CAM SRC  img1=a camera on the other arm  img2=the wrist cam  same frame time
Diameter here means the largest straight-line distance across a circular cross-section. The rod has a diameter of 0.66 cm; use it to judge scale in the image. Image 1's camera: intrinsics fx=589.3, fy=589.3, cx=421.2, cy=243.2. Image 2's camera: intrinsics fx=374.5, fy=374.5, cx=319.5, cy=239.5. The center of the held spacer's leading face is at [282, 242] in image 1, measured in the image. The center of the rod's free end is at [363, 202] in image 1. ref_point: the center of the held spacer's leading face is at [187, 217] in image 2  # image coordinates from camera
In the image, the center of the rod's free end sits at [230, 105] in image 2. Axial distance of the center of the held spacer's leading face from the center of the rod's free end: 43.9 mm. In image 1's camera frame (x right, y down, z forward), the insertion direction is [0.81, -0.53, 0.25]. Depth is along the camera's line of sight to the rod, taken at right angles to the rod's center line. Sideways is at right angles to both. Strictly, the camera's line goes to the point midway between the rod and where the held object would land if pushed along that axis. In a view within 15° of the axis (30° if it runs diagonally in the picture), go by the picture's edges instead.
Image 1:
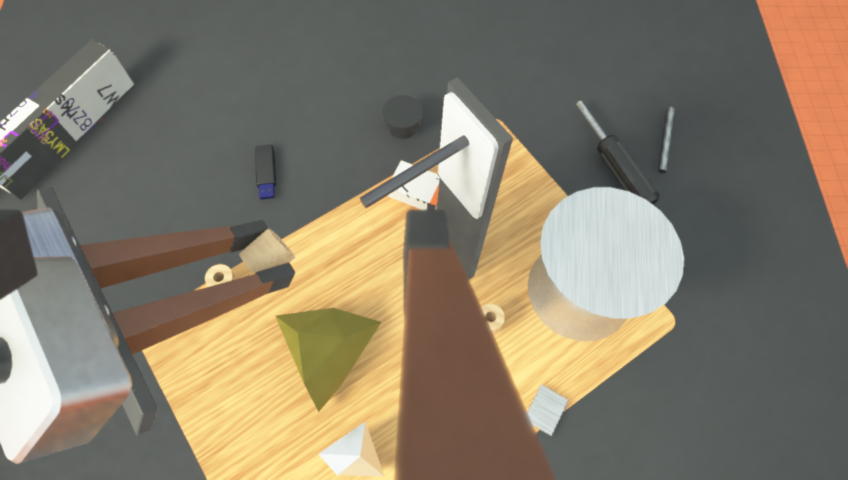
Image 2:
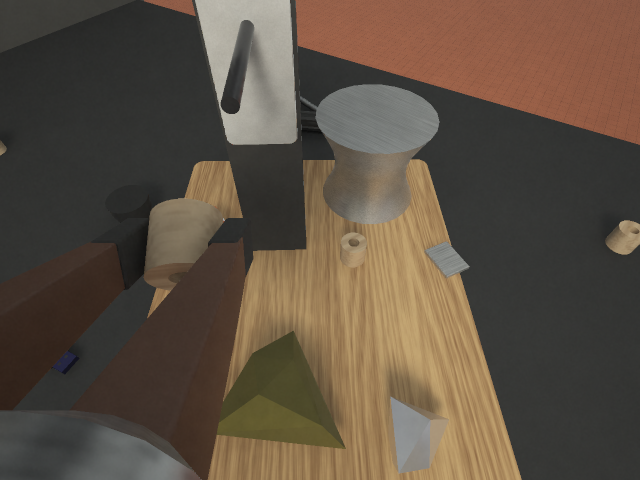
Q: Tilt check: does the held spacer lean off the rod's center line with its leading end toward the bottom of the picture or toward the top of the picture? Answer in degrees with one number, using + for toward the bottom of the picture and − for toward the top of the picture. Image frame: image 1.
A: -10
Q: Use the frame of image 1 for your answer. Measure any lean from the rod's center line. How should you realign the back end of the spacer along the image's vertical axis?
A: Tilt it up
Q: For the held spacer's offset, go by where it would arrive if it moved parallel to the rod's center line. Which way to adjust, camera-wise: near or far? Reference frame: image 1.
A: Near.
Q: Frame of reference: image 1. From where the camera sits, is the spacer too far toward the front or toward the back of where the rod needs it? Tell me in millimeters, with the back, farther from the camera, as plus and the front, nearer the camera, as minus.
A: +12.4 mm
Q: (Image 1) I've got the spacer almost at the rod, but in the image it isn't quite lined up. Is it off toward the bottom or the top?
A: top
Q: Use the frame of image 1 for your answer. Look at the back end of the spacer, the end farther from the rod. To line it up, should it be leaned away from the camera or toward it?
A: Toward it
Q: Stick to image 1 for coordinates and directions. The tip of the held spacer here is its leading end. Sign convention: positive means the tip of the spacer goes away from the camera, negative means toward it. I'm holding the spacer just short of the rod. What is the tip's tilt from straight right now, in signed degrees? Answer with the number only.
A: -9
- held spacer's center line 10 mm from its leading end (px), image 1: [267, 256]
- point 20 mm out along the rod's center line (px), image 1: [329, 223]
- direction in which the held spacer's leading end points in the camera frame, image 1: [0.74, -0.66, 0.08]
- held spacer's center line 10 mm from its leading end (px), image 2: [186, 247]
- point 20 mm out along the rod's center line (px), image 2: [222, 140]
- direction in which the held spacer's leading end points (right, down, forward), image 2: [-0.12, -0.88, 0.45]
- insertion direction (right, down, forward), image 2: [-0.03, -0.77, 0.63]
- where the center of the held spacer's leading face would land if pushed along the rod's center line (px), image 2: [210, 129]
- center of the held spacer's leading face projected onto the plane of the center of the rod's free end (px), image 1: [354, 198]
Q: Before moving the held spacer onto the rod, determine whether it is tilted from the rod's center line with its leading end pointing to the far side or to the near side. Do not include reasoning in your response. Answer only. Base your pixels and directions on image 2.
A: near side
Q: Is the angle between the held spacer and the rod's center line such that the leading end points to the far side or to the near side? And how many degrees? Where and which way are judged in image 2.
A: 9° to the near side
